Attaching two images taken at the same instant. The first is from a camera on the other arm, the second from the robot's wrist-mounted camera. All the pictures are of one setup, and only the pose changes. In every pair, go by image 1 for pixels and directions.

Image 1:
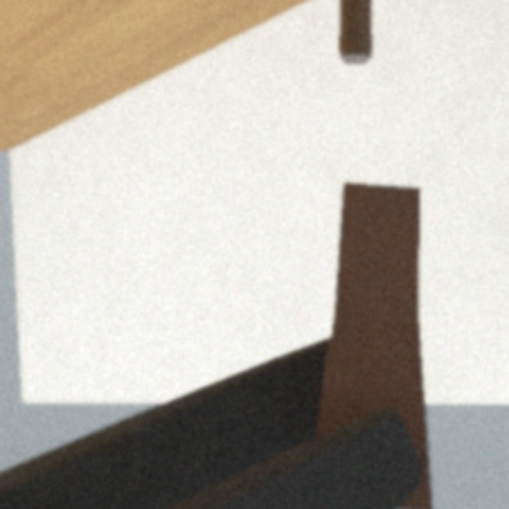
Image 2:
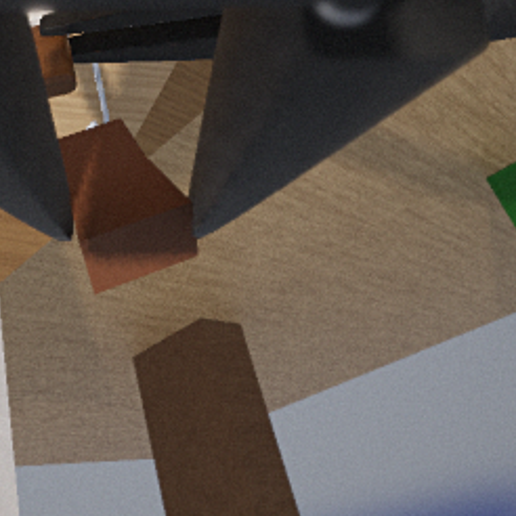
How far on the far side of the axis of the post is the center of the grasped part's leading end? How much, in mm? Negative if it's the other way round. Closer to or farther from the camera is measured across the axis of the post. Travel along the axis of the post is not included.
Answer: -7.5
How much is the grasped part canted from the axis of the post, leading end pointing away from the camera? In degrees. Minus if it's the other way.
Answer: 10
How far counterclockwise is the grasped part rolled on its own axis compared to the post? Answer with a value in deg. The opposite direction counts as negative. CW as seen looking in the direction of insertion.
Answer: -1
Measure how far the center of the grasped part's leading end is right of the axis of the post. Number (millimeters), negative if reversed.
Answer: 4.7
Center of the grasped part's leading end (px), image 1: (378, 195)

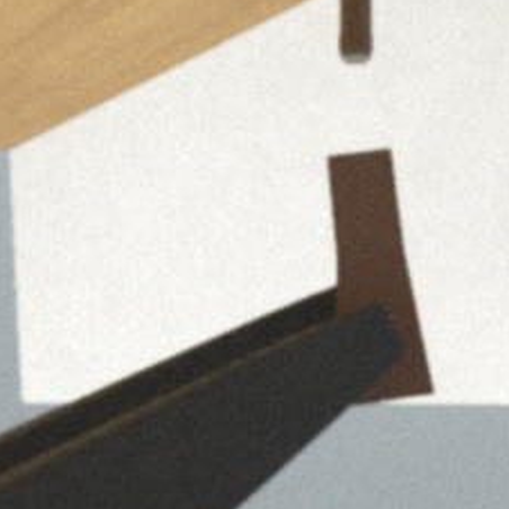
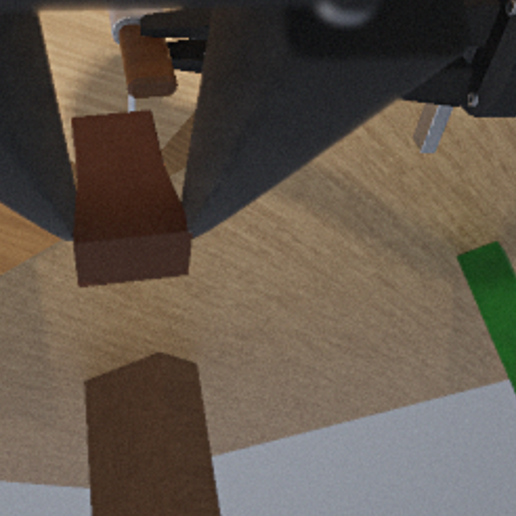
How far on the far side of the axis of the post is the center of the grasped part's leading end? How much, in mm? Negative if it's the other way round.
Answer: 14.5
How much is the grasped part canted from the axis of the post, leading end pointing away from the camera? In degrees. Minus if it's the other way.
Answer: 2
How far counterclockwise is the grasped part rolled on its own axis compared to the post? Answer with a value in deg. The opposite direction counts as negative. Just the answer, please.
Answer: 0
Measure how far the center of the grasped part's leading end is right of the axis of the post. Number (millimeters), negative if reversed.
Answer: 0.7
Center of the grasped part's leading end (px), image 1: (358, 155)

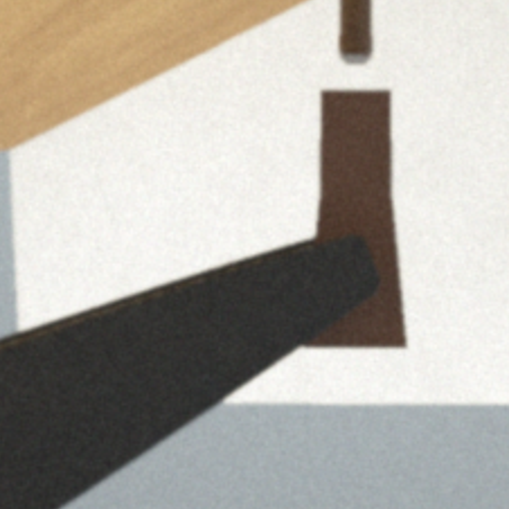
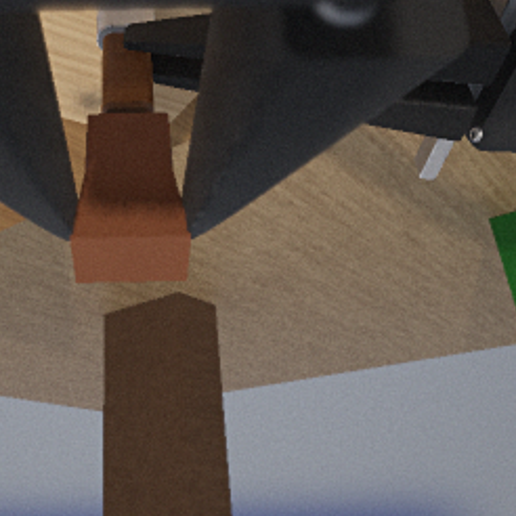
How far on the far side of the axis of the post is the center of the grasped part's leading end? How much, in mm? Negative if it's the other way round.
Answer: 0.0
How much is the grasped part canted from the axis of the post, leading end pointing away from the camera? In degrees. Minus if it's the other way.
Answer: 0
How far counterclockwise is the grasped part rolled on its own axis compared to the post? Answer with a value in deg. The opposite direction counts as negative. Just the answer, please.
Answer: 0
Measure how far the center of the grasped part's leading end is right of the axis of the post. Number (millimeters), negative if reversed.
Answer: 0.0
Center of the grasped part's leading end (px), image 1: (355, 95)

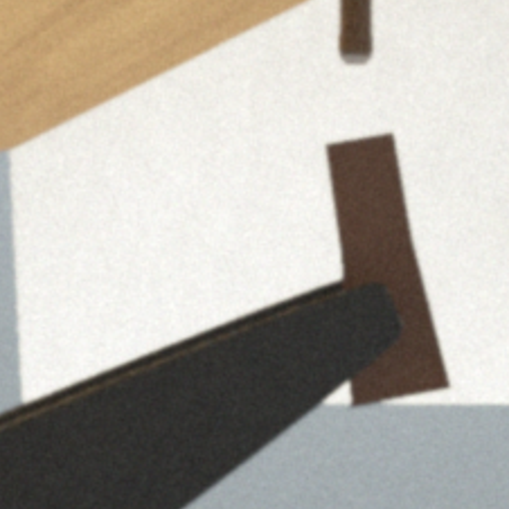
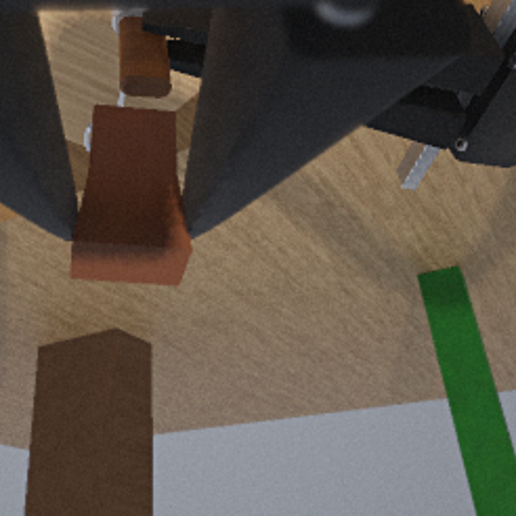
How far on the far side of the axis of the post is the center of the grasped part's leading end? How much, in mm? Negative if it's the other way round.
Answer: 4.6
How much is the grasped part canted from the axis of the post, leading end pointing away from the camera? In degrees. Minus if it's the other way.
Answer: -2
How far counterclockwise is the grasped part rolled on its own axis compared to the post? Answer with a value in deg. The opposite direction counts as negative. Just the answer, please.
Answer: 0
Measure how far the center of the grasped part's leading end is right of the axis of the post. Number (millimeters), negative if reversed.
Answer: 0.7
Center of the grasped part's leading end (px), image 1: (359, 139)

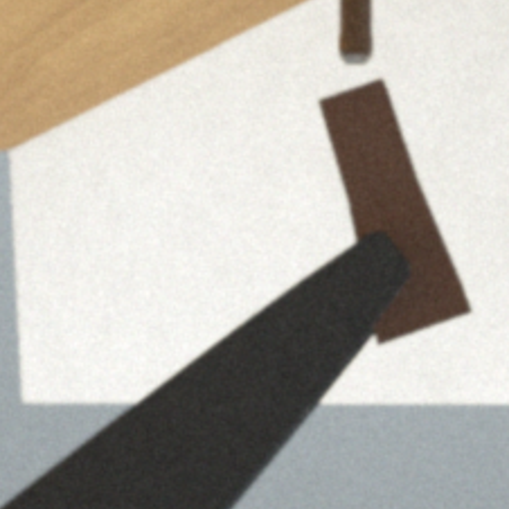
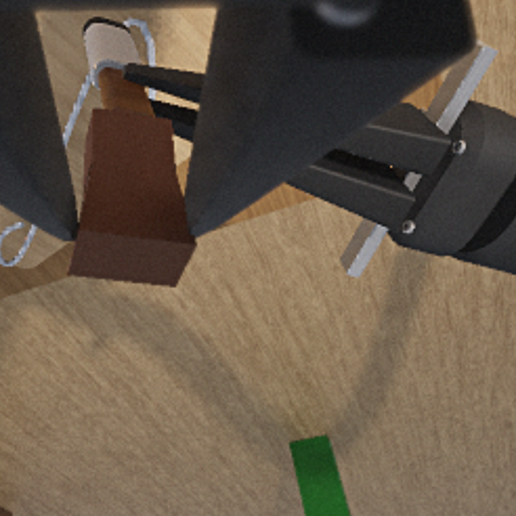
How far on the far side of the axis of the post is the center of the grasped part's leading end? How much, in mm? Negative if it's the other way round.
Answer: 2.4
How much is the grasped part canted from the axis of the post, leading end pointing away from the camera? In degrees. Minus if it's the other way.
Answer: 0
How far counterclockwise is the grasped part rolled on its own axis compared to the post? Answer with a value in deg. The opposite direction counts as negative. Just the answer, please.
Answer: 6
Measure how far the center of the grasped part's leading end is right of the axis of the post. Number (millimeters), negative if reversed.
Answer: -0.2
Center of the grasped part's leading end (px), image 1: (354, 93)

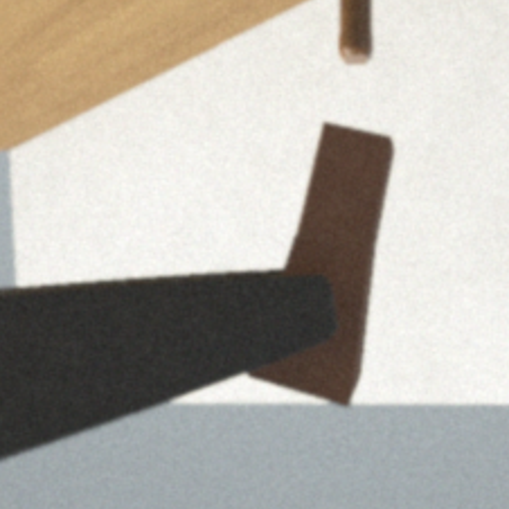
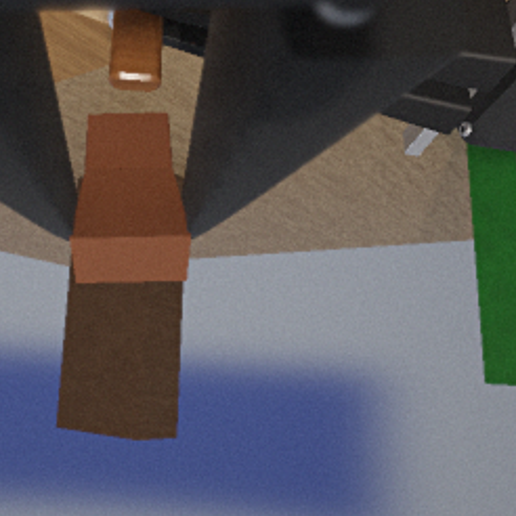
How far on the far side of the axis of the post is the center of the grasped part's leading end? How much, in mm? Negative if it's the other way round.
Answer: 1.2
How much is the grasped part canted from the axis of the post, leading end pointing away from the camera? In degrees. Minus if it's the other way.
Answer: 2
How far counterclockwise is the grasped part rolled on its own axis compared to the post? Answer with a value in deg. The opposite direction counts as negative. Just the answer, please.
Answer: 5
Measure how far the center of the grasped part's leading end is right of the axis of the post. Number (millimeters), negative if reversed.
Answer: 1.2
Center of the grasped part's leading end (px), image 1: (361, 135)
